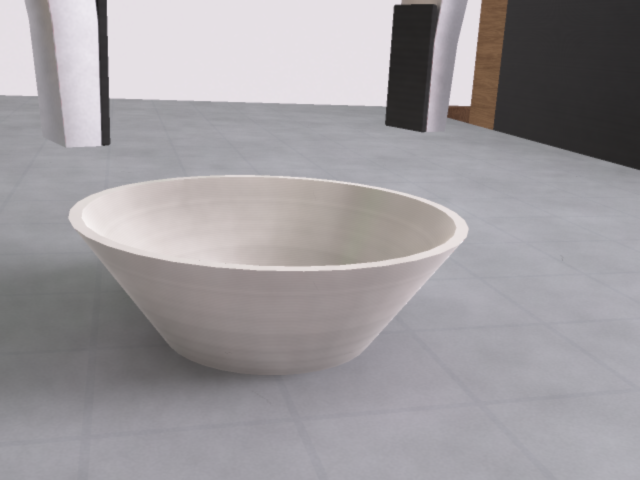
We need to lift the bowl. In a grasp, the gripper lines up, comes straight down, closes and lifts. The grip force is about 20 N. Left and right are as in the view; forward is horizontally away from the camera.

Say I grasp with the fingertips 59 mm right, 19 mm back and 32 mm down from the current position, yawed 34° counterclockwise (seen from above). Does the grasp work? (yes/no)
no
